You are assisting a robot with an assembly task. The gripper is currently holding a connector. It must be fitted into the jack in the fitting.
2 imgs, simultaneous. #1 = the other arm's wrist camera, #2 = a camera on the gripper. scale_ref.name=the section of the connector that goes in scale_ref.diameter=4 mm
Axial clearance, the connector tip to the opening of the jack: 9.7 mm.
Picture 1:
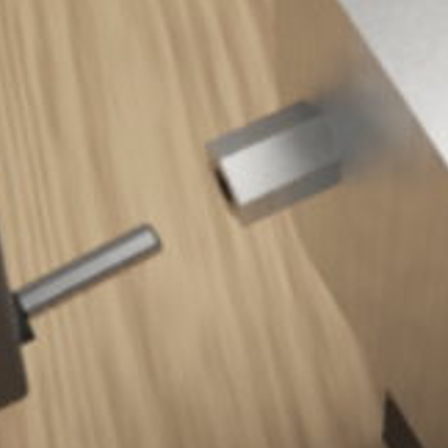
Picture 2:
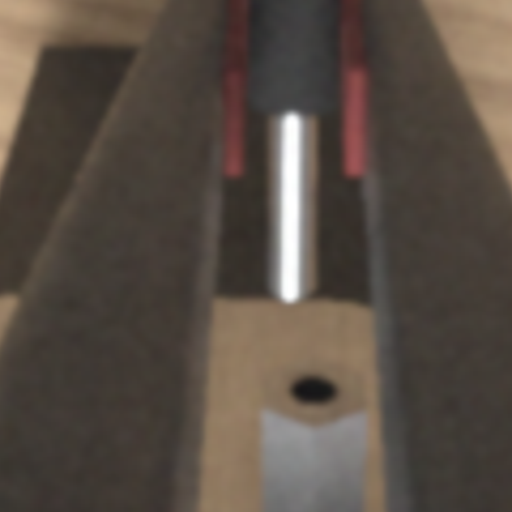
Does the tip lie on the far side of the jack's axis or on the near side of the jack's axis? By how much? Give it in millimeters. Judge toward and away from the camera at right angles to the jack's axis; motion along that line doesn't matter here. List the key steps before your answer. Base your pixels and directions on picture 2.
Picture 2: tip at (291, 293), jack at (313, 391)
Picture 1: tip at (157, 235), jack at (224, 186)
Let g be the gap along the axis, d the offset away from picture 2's camera, and s the offset to the right in picture 2
s ≈ -2.1 mm
In picture 2 it looks 8.1 mm out along the axis: 0.82 g + 0.57 d = 8.1
In picture 1 it looks 9.4 mm out along the axis: 0.98 g + 0.17 d + 0.1 s = 9.4
Solving: g = 9.8 mm, d = 0.1 mm
=> Far side, 0.1 mm
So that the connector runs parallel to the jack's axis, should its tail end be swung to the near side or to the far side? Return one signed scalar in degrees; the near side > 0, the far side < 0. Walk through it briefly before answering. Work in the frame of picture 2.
If it were straight, the connector would be seen about 58° from end-on
It's seen about 64° from end-on
Its tail end leans 64 - 58 = 6° to the far side, so its tip points to the near side
=> 6
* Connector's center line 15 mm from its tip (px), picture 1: (42, 295)
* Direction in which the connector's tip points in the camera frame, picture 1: [0.88, -0.47, 0.06]
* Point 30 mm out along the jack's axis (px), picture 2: (316, 87)
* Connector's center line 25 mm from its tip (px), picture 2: (294, 24)
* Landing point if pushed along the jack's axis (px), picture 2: (290, 389)
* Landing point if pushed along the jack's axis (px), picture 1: (232, 200)
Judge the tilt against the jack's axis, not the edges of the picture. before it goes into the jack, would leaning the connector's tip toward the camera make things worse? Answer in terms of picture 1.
yes
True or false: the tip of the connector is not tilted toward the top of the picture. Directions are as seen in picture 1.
False
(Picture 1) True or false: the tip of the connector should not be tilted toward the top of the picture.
True
